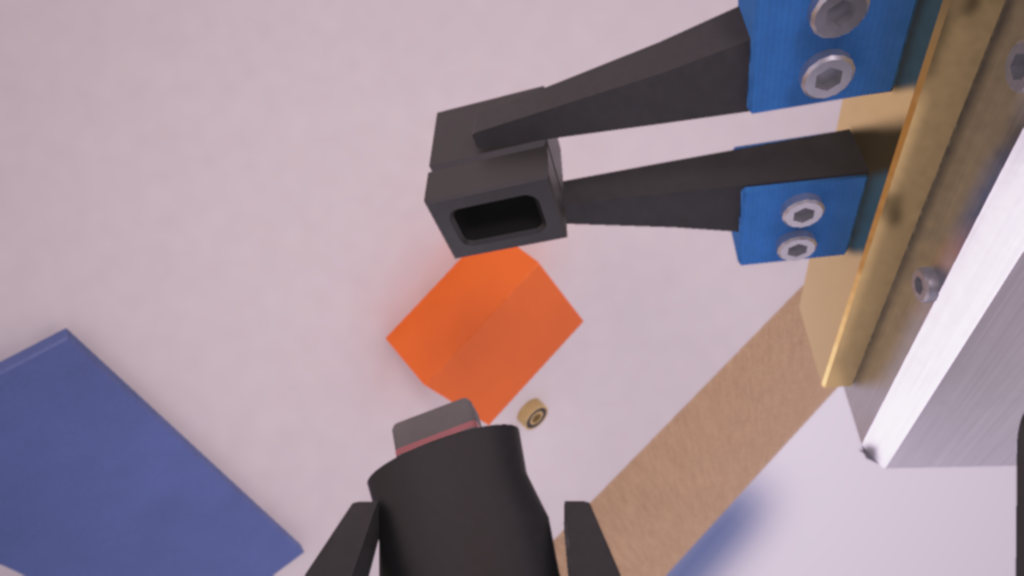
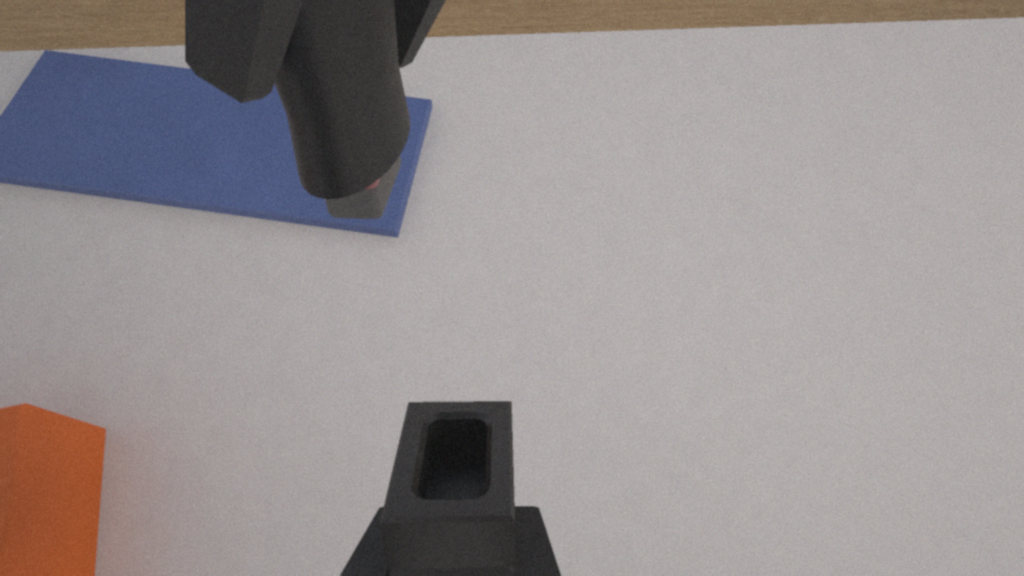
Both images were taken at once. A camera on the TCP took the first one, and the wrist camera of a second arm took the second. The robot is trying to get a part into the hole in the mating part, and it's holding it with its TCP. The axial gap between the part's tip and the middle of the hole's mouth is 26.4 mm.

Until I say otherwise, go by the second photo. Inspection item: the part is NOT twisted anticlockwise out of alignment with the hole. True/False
True
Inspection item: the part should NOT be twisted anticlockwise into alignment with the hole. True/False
False
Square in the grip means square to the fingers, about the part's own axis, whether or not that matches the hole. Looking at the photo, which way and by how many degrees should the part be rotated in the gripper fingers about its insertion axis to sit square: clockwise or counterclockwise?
clockwise, 12°
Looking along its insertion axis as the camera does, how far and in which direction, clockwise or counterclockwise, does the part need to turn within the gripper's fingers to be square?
It needs to turn 12° clockwise in the fingers.
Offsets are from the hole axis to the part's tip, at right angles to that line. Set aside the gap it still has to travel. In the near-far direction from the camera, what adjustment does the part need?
Move it nearer the camera.
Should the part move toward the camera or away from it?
toward
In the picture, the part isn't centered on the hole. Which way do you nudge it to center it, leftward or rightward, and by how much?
Rightward, 6.8 mm
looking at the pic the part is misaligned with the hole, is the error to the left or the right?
to the left
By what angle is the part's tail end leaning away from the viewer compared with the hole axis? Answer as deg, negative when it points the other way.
-17
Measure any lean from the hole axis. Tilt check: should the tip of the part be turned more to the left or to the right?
left
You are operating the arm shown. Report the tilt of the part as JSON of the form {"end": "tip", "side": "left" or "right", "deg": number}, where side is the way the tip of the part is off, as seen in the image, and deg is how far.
{"end": "tip", "side": "right", "deg": 3}
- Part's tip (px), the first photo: (435, 419)
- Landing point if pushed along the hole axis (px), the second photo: (390, 391)
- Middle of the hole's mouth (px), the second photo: (454, 451)
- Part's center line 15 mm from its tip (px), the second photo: (338, 45)
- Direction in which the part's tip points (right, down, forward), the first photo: [-0.28, -0.70, 0.66]
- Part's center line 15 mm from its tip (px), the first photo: (459, 526)
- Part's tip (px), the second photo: (367, 189)
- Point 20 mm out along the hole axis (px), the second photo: (445, 288)
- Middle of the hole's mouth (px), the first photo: (498, 221)
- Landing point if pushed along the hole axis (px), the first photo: (449, 272)
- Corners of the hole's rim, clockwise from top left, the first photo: (450, 213), (533, 196), (544, 229), (466, 244)
